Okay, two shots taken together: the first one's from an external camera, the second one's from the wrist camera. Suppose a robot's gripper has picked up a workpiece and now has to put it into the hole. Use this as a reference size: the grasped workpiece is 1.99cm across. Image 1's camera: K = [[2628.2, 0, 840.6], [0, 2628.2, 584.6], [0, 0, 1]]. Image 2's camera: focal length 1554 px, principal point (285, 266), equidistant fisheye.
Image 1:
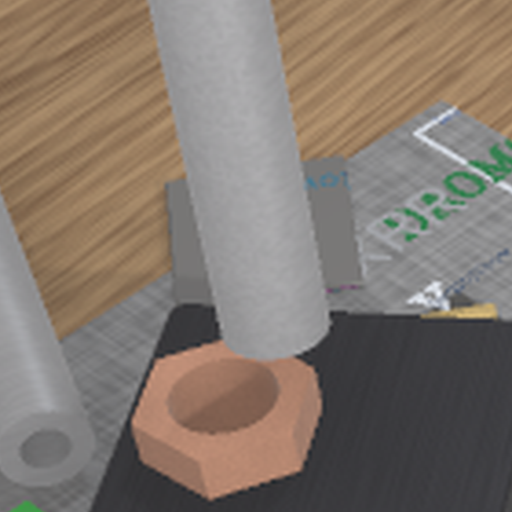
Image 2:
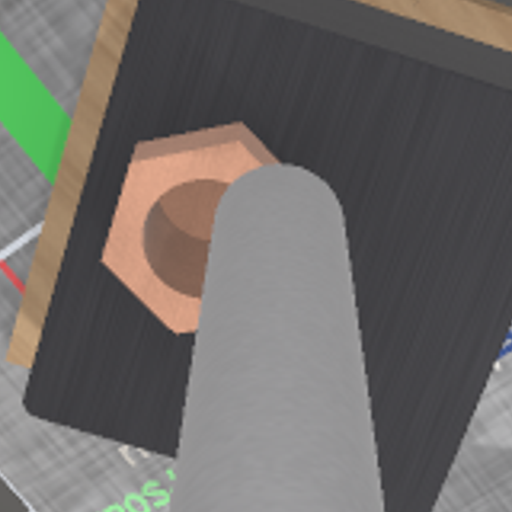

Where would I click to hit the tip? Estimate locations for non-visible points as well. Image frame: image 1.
(276, 327)

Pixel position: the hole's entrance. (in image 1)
(223, 395)

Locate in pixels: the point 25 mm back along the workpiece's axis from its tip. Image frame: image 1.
(253, 213)

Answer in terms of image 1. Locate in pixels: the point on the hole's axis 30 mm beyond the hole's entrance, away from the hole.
(191, 271)

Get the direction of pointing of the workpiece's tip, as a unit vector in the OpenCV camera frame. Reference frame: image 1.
[0.02, 0.75, 0.66]

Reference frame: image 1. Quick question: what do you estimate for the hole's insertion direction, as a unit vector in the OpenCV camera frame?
[0.02, 0.68, 0.73]

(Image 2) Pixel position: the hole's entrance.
(206, 240)

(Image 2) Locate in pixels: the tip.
(278, 227)

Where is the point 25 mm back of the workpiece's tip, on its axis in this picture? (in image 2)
(278, 276)

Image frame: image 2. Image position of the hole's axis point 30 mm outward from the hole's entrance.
(193, 318)

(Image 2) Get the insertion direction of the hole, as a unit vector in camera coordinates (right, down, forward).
[0.01, -0.39, 0.92]

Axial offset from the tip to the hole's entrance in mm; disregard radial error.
9 mm

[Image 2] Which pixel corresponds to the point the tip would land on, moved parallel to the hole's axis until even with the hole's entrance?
(280, 205)

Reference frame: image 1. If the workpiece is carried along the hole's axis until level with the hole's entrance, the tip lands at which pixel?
(284, 364)

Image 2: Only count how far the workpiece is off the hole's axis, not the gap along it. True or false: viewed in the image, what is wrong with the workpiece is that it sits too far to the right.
True

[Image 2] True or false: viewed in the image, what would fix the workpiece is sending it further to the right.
False

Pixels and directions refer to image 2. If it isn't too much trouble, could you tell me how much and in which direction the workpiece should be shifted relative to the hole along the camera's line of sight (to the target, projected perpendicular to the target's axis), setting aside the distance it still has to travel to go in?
7 mm away from the camera

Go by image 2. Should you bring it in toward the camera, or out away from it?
Out away from it

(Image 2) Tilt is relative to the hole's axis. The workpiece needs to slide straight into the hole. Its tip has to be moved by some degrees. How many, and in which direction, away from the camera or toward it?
6 degrees, toward the camera.

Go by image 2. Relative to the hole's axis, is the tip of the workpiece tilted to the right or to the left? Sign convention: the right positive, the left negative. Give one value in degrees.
0

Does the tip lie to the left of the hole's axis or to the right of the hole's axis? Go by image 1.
right

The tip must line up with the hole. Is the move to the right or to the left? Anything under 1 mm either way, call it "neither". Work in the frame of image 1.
left
